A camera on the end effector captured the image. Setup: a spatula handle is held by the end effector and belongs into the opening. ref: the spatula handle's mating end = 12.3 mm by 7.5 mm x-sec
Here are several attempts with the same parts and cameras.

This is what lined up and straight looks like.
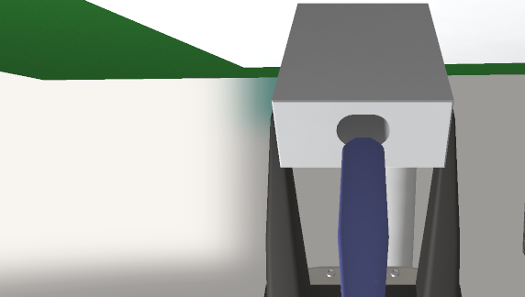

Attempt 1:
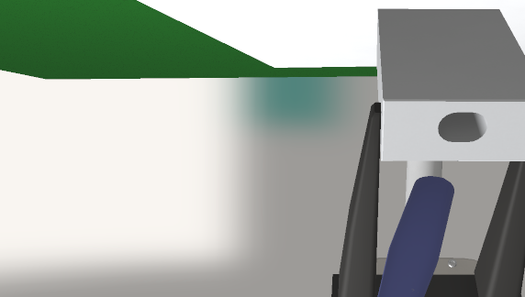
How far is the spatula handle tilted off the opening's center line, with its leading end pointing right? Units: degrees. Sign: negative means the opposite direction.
11
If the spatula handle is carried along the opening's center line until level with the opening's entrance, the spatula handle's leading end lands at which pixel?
(428, 139)
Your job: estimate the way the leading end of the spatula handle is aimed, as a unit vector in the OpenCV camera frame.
[0.26, -0.47, 0.84]

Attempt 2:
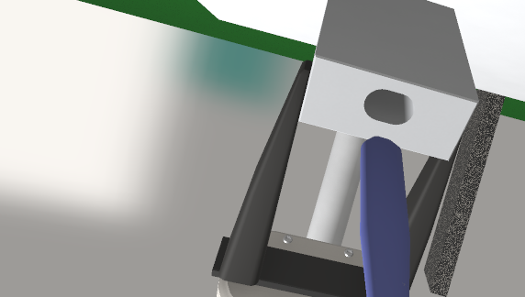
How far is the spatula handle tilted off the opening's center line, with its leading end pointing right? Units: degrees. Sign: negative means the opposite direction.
-2
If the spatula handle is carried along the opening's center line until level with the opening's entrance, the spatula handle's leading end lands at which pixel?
(381, 110)
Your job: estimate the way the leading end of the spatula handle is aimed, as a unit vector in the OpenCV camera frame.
[0.00, -0.65, 0.76]

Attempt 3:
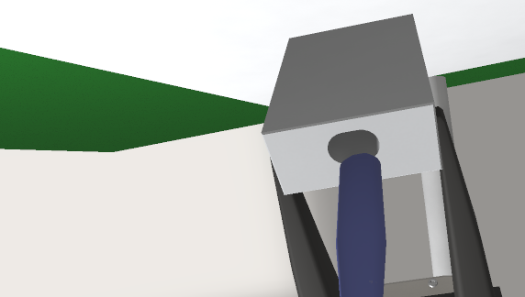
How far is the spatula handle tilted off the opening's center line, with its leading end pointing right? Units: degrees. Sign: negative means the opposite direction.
0
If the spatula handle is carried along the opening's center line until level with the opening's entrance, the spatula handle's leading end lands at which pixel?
(360, 147)
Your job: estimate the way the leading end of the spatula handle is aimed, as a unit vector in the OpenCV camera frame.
[-0.01, -0.58, 0.81]

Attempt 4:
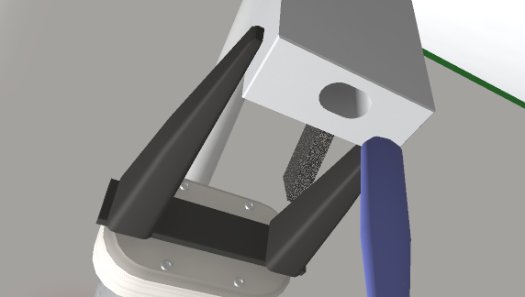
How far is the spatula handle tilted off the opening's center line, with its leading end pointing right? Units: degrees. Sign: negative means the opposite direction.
3
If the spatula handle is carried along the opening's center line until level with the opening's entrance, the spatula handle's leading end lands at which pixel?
(378, 115)
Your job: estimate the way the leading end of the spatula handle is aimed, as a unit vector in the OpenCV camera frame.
[0.00, -0.65, 0.76]

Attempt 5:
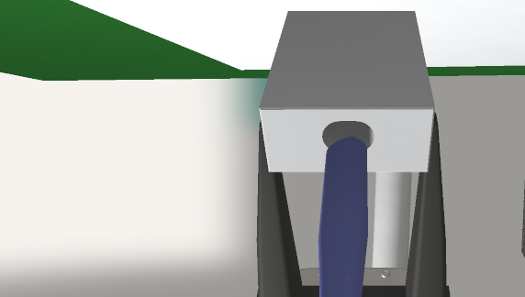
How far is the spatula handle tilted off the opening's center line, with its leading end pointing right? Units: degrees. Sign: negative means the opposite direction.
0
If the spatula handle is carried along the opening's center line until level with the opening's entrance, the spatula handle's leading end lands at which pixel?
(347, 125)
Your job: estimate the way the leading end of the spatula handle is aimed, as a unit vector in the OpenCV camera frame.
[0.00, -0.65, 0.76]

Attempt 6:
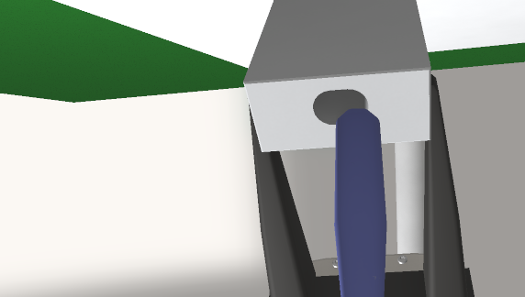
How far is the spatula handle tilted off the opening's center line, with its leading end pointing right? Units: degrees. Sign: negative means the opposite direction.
-2
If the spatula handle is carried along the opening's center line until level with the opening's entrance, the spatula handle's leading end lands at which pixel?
(357, 101)
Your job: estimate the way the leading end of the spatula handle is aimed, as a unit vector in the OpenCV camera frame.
[-0.03, -0.76, 0.65]
